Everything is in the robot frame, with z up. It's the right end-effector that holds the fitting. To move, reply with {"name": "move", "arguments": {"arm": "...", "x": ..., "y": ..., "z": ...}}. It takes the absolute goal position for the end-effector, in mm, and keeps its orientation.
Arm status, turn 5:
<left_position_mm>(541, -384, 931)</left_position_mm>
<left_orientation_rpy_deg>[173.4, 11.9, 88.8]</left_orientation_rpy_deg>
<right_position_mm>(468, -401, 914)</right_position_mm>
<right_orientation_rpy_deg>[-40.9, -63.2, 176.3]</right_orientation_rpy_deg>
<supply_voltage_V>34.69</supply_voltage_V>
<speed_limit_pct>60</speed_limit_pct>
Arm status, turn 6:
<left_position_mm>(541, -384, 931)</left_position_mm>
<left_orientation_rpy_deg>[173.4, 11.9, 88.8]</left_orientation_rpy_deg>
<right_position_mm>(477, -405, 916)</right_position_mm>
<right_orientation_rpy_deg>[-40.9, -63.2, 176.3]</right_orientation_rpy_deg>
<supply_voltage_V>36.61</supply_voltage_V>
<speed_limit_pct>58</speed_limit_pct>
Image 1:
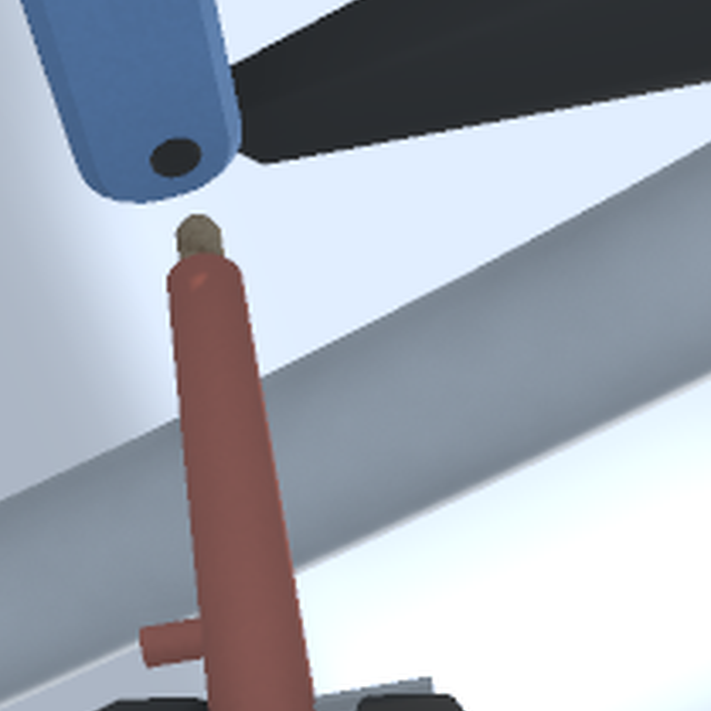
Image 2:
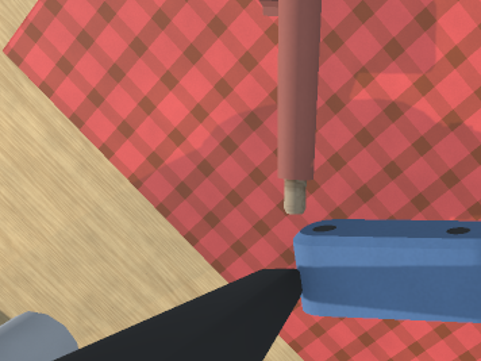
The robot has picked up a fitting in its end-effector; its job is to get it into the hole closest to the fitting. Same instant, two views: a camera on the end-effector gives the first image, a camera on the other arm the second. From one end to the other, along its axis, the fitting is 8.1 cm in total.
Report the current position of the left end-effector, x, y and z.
(541, -384, 931)
